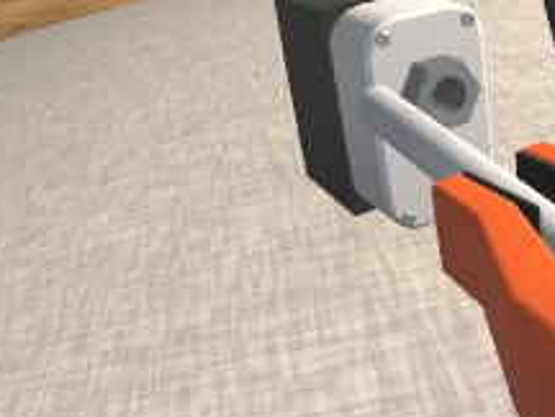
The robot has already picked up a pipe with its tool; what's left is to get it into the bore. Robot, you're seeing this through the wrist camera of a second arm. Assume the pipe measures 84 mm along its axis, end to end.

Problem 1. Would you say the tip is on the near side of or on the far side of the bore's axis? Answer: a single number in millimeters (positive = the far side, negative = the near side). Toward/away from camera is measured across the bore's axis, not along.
-20.0
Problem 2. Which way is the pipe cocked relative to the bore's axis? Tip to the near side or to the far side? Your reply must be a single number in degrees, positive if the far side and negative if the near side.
-3.4
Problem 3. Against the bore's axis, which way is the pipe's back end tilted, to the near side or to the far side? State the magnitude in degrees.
far side, 3.4 deg
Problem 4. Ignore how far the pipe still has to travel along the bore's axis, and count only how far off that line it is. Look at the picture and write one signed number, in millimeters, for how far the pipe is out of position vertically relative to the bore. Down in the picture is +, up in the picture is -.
+10.4 mm
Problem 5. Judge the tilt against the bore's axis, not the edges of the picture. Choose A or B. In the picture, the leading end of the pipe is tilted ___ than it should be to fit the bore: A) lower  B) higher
B
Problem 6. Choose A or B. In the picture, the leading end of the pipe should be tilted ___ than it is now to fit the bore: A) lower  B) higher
A
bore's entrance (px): x=449, y=96
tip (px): x=375, y=105
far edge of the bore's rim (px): x=464, y=104
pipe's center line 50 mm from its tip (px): x=480, y=185
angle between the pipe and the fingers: 7.2 deg
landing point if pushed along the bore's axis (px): x=374, y=104
